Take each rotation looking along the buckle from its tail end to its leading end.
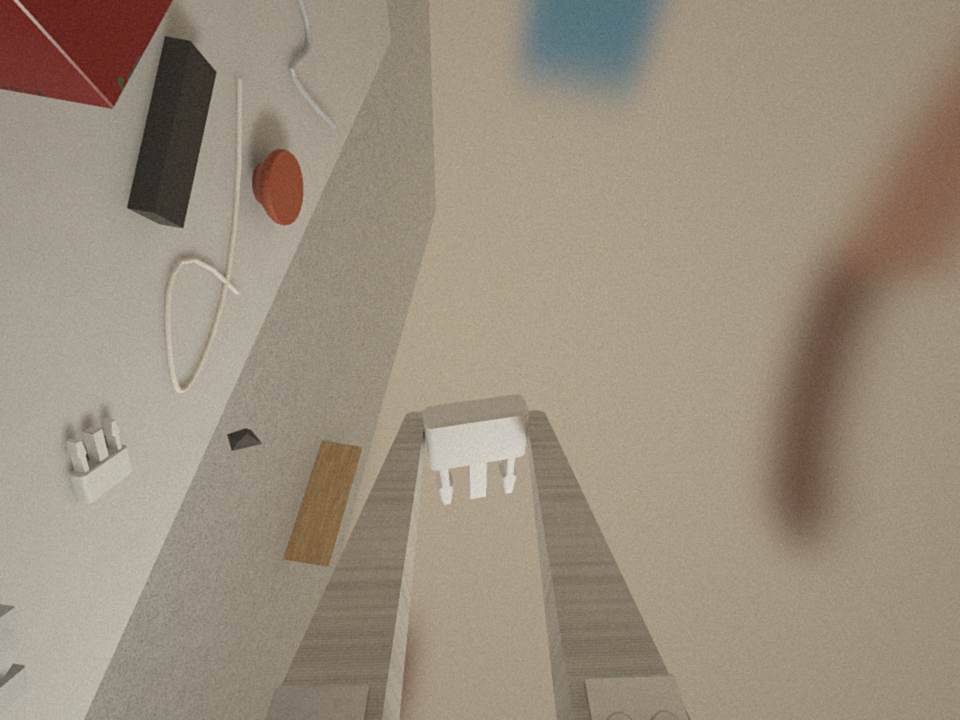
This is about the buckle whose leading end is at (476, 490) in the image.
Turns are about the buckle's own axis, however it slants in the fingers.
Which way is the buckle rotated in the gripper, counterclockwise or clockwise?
counterclockwise
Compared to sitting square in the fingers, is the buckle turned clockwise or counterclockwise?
counterclockwise
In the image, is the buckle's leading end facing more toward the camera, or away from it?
away
